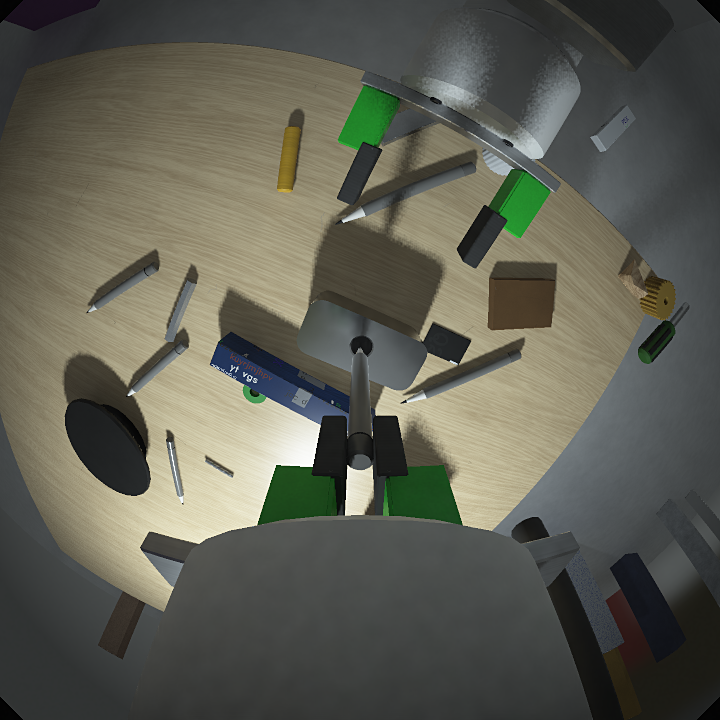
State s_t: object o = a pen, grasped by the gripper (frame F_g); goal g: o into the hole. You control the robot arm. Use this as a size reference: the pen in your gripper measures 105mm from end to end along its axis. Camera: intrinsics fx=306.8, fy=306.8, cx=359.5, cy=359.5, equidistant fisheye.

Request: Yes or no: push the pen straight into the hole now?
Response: Yes. It's lined up and straight, so push it straight in.
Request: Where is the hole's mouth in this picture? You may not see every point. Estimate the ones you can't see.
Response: (361, 347)
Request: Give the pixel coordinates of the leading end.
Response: (359, 347)
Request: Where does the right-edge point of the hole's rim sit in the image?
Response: (372, 347)
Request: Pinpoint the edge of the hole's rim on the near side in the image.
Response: (361, 336)
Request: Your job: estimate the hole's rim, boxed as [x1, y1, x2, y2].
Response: [350, 336, 372, 357]
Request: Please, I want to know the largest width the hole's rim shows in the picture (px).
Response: 22 px
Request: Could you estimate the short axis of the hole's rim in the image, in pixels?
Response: 20 px
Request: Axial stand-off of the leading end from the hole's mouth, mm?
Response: 0.2 mm
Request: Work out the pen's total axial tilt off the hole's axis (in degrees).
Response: 0°
